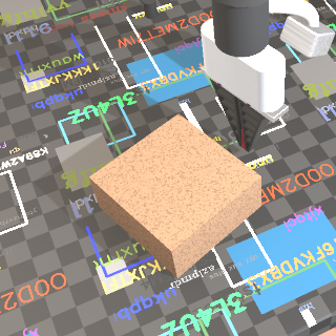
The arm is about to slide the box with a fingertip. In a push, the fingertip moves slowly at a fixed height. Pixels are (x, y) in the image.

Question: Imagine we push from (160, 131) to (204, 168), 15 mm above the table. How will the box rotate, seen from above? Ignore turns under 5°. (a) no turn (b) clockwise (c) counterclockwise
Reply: b
